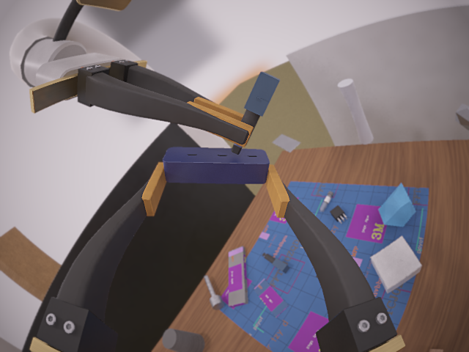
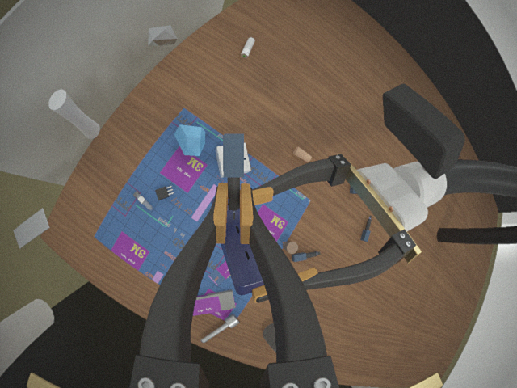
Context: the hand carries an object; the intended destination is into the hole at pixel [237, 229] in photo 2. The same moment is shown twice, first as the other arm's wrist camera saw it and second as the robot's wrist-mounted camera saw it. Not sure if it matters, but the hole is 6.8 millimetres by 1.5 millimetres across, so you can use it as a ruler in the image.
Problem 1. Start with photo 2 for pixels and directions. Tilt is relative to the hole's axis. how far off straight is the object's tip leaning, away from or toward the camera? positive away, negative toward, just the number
-18°
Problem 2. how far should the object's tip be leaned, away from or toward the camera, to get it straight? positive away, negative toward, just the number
+18°
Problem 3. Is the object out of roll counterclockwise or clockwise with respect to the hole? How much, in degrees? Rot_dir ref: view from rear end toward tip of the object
Clockwise, 17°
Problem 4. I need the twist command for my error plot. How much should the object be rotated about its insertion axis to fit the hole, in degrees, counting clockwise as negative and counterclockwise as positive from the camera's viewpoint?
17°
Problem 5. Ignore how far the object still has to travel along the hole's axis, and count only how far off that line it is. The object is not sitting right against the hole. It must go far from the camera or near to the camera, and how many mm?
Near to the camera, by 7.6 mm.
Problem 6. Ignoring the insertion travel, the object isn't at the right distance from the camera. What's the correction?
Bring it closer to the camera.
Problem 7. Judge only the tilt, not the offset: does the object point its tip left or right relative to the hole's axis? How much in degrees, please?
Right, 3°
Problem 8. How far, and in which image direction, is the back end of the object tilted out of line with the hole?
3° to the left
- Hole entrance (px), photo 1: (222, 155)
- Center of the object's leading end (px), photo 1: (234, 153)
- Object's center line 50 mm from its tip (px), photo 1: (267, 82)
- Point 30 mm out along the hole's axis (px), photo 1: (224, 111)
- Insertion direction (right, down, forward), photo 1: [-0.07, 0.83, 0.56]
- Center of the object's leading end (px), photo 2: (234, 217)
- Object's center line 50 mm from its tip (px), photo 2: (233, 144)
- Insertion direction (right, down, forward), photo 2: [-0.10, 0.69, 0.71]
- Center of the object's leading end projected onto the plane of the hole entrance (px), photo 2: (234, 219)
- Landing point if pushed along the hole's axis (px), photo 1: (234, 155)
